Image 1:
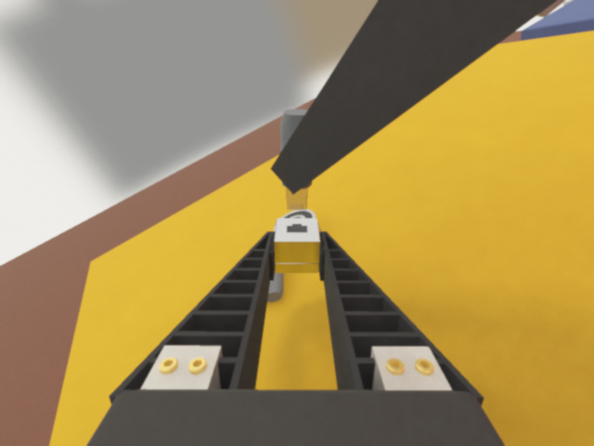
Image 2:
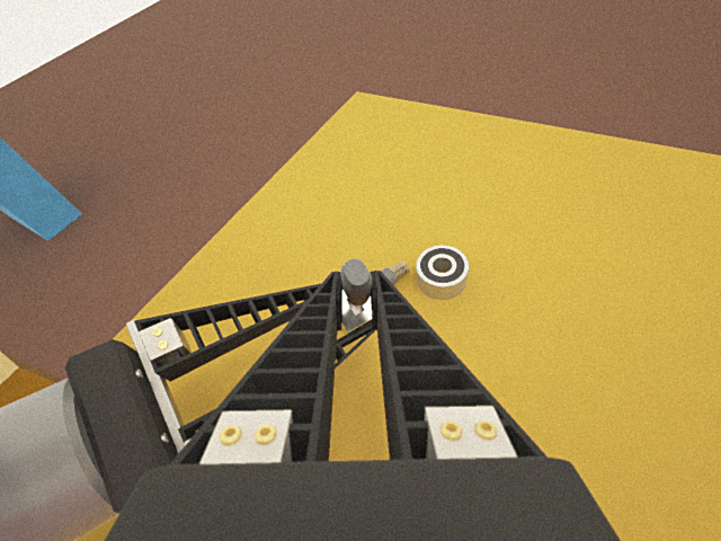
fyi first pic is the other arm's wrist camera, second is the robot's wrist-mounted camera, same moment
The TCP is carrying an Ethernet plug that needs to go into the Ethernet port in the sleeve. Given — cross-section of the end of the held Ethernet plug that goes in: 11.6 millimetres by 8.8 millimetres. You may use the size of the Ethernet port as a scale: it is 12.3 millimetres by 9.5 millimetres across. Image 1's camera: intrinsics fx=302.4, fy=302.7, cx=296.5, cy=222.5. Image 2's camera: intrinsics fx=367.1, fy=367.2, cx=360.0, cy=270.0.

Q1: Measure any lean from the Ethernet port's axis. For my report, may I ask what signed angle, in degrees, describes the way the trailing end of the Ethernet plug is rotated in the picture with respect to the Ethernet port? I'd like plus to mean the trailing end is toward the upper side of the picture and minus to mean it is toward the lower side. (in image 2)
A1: -2°
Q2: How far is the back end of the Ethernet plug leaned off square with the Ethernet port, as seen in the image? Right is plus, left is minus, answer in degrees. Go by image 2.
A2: -4°
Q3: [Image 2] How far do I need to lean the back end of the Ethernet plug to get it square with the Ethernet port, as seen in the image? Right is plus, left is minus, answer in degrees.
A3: 4°
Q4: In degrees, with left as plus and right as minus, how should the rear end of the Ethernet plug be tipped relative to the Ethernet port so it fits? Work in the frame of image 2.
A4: -4°
